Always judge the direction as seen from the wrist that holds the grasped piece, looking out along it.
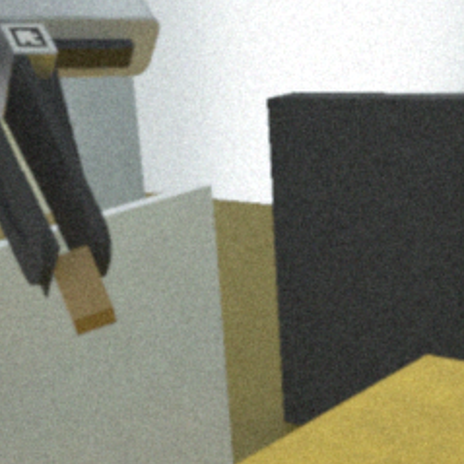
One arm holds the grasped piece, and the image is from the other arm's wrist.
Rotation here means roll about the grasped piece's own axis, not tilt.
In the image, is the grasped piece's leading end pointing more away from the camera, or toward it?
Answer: Toward
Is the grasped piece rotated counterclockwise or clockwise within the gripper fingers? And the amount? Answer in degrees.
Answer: 23° clockwise
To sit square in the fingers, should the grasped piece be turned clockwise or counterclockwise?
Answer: Counterclockwise
